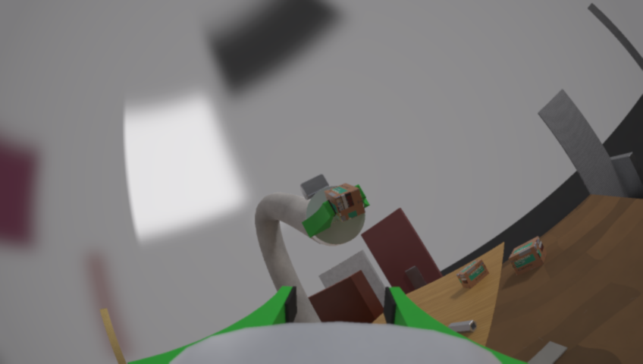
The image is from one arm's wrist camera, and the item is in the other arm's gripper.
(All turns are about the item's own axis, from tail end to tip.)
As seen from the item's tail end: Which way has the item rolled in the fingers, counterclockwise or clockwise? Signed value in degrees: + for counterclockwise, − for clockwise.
7
